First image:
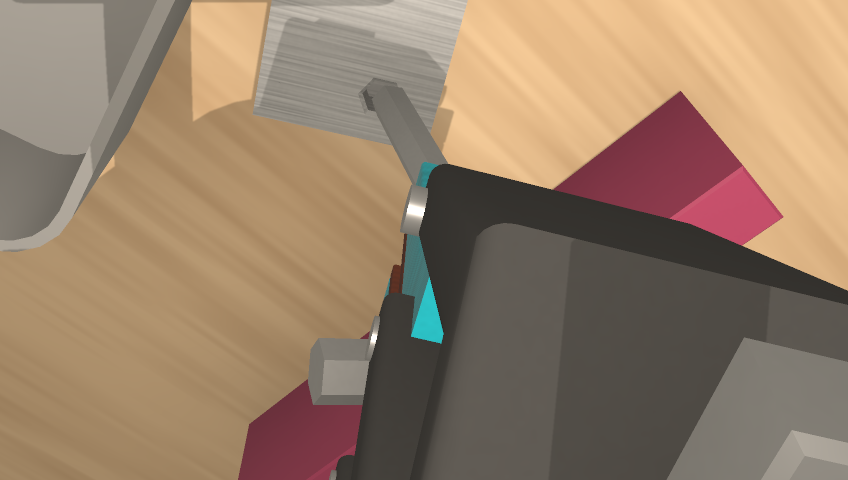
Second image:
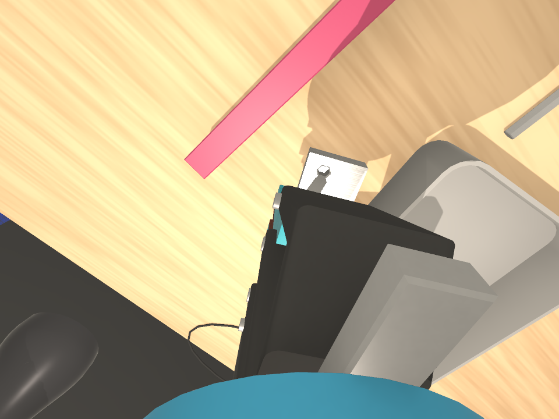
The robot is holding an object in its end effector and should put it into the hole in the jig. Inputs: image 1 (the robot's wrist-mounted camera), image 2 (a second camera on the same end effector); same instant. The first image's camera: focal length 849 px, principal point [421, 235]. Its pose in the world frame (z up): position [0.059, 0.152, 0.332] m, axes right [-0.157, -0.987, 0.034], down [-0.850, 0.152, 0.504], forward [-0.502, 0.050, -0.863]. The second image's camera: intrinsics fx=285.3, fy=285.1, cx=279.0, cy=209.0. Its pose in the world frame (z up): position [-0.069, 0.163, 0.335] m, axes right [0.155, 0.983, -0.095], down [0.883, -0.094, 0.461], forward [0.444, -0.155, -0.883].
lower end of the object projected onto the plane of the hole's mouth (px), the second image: [320, 175]
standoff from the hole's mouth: 7.7 mm
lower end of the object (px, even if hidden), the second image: [320, 180]

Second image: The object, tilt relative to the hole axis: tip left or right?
right

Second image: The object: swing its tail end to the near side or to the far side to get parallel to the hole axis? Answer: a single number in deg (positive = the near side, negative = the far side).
-6
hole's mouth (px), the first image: [380, 98]
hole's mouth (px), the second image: [323, 171]
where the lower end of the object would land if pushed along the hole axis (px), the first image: [389, 87]
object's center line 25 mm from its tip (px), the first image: [421, 158]
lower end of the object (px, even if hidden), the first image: [389, 100]
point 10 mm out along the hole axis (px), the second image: [324, 177]
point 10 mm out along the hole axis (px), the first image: [380, 117]
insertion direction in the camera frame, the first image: [-0.03, -0.50, 0.86]
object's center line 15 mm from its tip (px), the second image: [315, 187]

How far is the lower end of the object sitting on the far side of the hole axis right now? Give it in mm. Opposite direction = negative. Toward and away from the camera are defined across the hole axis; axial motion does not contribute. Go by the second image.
2.2
